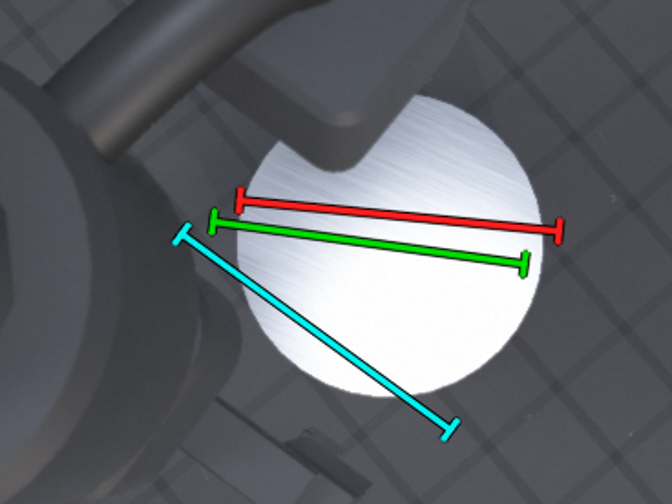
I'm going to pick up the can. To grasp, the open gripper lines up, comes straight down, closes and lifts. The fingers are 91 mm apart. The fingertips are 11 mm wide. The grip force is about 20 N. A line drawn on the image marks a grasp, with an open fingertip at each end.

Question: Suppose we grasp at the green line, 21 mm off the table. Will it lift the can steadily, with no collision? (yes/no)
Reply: no
